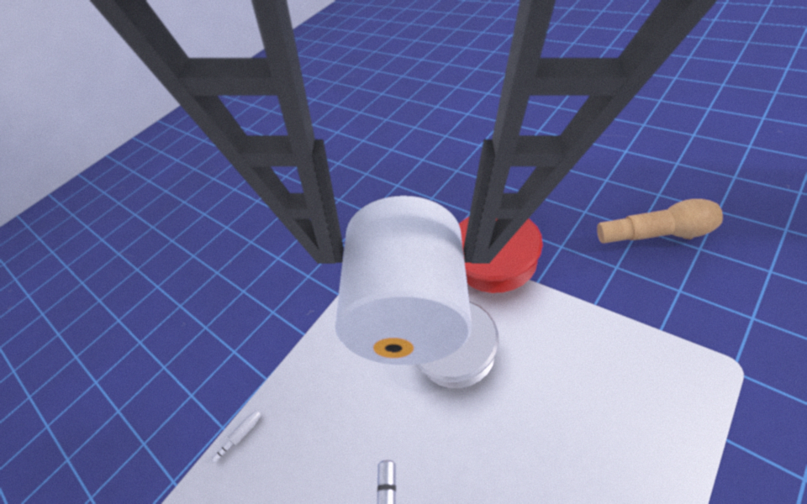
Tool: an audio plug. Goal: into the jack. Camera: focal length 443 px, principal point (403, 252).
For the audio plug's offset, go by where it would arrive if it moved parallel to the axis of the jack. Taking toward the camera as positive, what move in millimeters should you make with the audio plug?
-4.1 mm
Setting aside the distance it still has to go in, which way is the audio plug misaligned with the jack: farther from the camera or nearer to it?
Nearer
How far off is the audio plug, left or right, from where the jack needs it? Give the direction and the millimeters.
0.9 mm left
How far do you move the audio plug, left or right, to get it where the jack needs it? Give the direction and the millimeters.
0.9 mm right
